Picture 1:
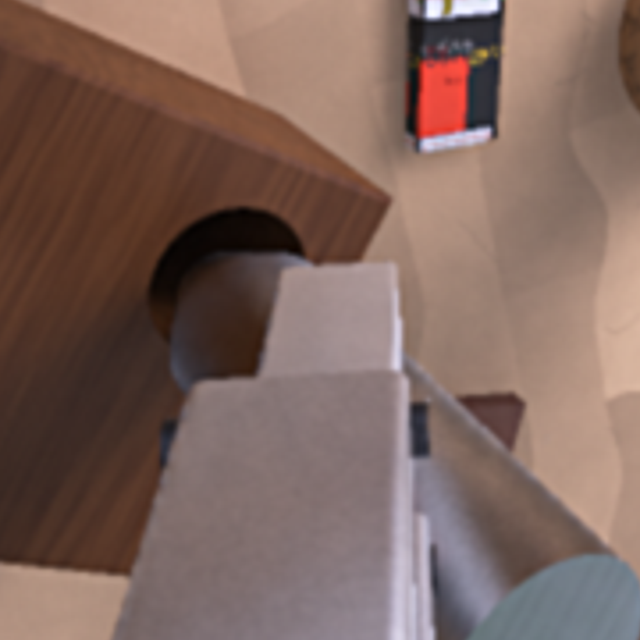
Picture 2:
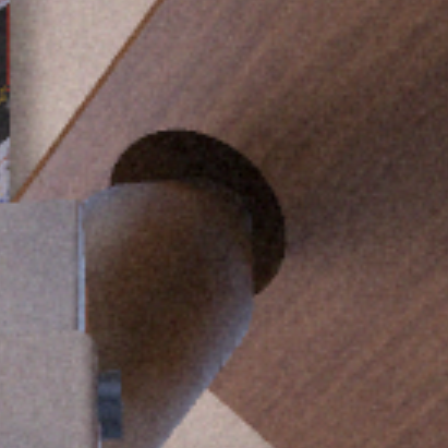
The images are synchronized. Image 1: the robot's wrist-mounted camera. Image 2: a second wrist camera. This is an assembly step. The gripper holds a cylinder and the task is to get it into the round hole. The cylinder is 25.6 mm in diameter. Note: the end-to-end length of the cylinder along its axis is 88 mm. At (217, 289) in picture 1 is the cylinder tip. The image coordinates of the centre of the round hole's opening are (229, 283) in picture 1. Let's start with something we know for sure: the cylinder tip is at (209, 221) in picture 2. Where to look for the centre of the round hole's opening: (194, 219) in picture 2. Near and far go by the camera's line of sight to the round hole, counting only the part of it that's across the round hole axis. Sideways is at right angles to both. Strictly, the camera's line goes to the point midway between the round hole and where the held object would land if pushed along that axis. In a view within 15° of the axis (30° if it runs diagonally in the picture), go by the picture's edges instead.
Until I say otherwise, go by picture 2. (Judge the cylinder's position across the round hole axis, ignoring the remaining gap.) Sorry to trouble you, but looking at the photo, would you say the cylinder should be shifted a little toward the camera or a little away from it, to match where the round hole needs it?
away

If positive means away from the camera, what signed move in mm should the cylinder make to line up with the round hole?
+2 mm

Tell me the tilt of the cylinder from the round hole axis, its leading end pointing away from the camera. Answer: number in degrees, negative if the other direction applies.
0

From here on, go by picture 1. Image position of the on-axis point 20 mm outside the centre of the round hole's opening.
(281, 340)

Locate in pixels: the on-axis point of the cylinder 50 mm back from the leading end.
(367, 462)

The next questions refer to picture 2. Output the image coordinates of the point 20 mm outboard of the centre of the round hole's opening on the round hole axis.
(123, 297)

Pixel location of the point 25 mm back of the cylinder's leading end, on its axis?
(118, 320)

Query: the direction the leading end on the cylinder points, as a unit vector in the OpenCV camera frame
[0.39, -0.35, 0.85]

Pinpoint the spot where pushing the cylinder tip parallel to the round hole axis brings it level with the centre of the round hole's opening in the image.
(209, 220)

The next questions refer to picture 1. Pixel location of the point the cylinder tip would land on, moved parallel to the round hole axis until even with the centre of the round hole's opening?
(217, 288)
